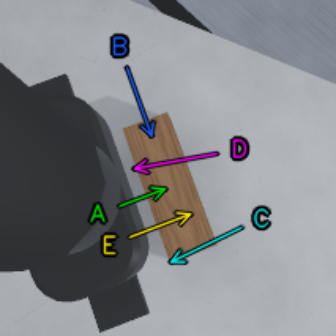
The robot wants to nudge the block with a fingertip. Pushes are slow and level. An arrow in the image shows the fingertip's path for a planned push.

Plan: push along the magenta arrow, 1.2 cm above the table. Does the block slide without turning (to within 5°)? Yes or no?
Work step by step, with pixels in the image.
The push goes from [217, 153] to [134, 168].
In the image, it goes mostly left.
The center of mass is at [170, 187].
The push's line passes above the center of mass.
Pushing left, above the center of mass, turns it counterclockwise.
Answer: No
